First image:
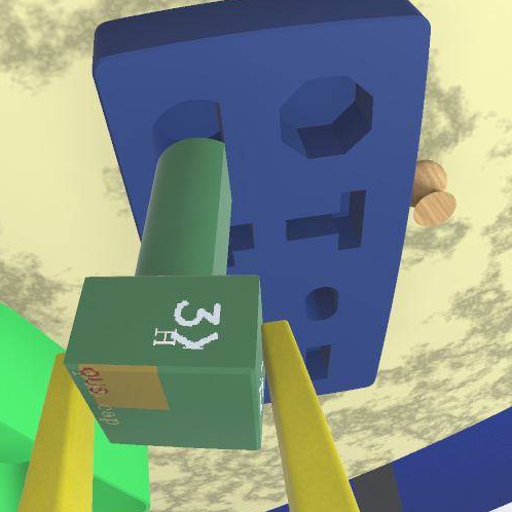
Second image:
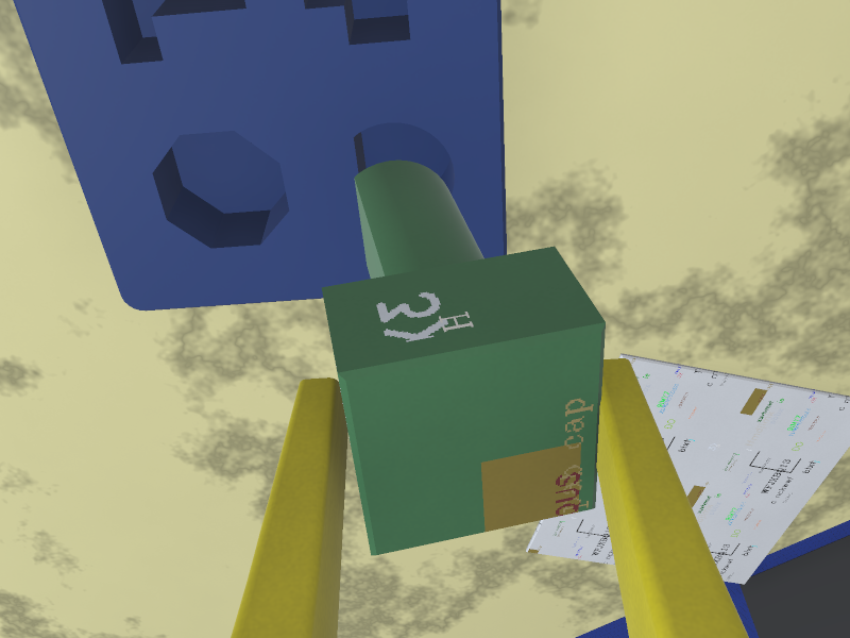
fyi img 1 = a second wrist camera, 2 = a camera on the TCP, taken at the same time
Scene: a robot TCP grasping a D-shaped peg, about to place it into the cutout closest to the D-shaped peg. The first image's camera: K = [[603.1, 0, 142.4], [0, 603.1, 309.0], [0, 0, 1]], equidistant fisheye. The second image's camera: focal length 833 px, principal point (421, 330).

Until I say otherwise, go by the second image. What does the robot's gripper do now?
Tilt the D-shaped peg's rear end 11° left and 3° away from the camera, pivoting on its tip. Then push it straight in.
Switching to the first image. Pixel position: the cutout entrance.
(196, 137)
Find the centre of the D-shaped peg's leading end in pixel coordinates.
(202, 173)
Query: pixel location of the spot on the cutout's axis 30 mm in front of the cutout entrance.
(206, 193)
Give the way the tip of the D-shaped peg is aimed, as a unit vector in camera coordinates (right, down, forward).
[0.15, -0.81, 0.57]
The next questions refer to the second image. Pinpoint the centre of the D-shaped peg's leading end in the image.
(394, 216)
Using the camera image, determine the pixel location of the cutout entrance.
(395, 179)
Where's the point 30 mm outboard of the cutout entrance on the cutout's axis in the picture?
(392, 237)
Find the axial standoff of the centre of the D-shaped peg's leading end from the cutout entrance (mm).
20
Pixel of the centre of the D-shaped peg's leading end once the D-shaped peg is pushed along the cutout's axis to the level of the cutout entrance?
(396, 178)
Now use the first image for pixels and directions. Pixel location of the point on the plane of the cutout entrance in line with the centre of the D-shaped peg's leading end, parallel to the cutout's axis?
(195, 138)
